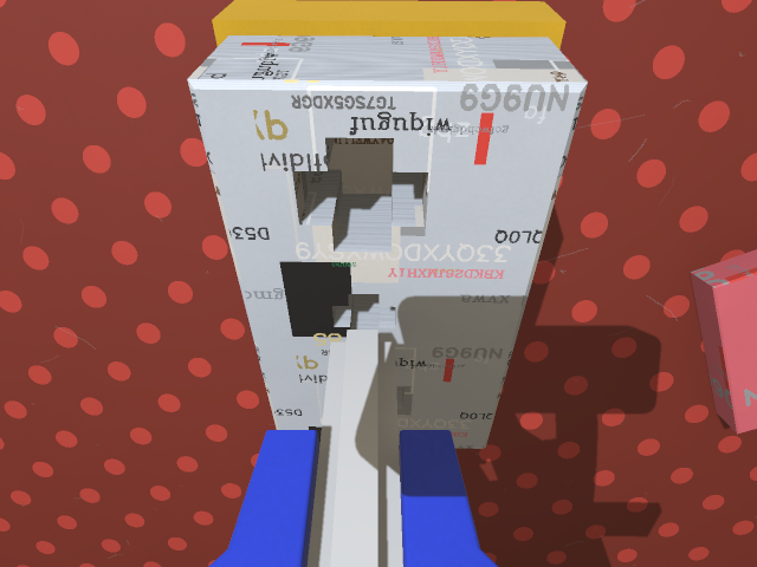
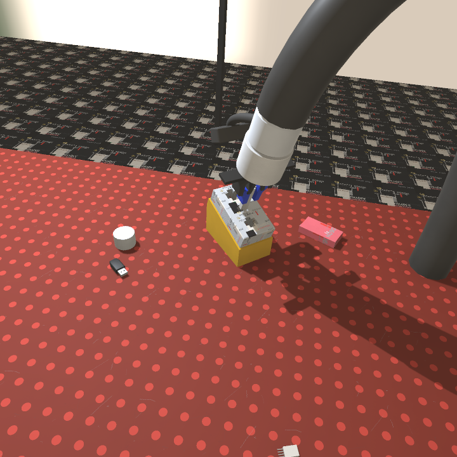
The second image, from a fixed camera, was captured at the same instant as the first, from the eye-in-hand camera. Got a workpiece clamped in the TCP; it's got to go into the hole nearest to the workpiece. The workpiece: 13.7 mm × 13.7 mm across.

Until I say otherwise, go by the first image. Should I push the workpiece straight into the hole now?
Not yet. Shift the workpiece 3.7 mm toward the viewer. Then push it straight in.
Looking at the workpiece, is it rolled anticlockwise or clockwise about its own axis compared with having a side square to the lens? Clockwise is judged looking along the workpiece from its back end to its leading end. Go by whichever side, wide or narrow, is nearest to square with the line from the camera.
anticlockwise
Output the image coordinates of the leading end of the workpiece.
[363, 352]
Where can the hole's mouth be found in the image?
[364, 317]
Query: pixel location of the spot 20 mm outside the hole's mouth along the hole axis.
[359, 391]
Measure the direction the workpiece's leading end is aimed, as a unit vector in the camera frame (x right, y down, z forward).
[0.00, -0.64, 0.77]
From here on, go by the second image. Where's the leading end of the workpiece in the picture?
[243, 207]
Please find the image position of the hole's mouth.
[241, 208]
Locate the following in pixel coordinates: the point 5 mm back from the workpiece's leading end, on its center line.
[244, 205]
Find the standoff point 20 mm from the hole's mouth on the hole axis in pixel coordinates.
[244, 200]
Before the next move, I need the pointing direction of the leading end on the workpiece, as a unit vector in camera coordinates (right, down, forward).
[-0.22, 0.59, 0.78]
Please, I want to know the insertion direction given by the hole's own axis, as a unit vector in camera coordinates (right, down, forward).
[-0.21, 0.56, 0.80]
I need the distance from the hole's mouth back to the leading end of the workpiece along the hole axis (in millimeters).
7.0
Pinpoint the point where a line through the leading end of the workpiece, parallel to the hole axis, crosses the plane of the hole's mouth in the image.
[242, 209]
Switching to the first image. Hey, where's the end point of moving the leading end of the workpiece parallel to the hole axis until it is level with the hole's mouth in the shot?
[364, 328]
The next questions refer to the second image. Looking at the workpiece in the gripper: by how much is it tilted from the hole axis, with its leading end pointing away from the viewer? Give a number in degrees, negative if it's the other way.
-2.1
